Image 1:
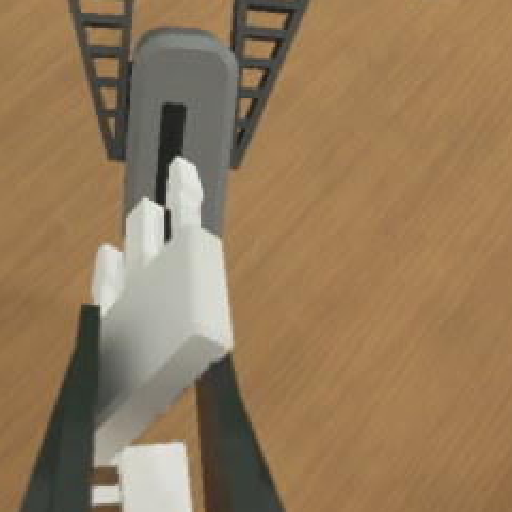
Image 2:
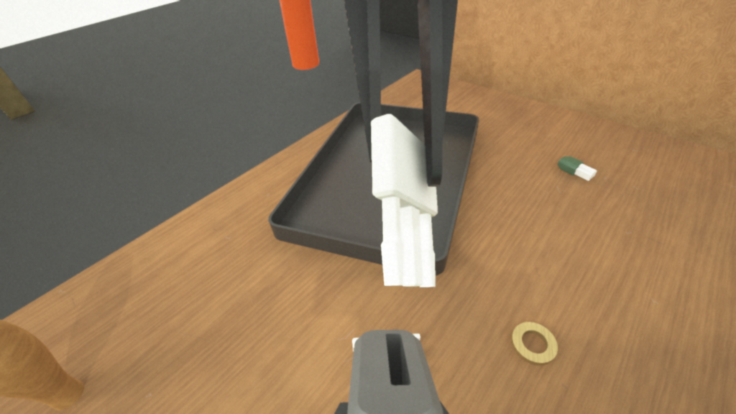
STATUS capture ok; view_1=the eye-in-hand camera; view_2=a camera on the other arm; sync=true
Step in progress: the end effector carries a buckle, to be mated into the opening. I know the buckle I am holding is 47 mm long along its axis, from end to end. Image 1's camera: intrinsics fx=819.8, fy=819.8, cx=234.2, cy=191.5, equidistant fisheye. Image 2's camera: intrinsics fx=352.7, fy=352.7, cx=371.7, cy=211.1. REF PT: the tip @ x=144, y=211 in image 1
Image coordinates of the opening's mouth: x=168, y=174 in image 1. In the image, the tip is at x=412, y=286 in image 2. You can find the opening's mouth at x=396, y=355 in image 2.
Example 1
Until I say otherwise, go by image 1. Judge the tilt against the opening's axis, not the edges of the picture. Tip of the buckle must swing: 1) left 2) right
1
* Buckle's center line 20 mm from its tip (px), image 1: x=144, y=282

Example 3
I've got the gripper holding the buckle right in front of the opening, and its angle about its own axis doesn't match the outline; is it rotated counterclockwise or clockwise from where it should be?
It's rotated 31° clockwise from where it should be.

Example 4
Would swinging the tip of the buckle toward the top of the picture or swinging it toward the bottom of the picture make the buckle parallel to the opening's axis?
Down

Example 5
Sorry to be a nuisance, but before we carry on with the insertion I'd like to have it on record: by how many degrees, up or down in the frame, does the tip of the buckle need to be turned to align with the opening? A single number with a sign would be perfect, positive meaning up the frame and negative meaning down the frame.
-18°
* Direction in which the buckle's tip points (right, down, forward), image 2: [0.02, 0.97, -0.24]
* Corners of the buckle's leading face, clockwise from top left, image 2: x=383, y=285, x=398, y=284, x=435, y=286, x=423, y=287

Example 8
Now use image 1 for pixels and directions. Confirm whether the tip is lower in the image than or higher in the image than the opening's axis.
Lower

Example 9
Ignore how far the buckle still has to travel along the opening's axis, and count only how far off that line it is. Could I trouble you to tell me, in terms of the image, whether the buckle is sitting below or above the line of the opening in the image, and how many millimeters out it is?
Below, 1.7 mm
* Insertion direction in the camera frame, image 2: [0.02, 1.00, 0.08]

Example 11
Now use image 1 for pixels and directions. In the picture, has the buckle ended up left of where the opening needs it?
Yes

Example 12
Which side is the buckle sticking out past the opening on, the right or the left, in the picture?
left
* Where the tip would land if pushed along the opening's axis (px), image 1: x=143, y=183

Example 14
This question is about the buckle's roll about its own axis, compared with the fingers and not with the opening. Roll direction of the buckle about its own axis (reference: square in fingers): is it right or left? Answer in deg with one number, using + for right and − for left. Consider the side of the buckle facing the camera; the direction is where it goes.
31
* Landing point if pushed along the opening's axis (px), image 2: x=412, y=351
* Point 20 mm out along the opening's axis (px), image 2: x=395, y=286
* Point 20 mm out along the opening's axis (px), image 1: x=172, y=202

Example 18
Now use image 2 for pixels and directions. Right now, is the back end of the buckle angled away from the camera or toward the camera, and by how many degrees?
Away from the camera, 18 degrees

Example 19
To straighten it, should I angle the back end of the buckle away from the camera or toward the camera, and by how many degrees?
Toward the camera, 18 degrees

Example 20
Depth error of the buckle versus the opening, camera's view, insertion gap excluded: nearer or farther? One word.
farther

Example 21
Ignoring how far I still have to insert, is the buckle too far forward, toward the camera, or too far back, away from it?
It's too far back.
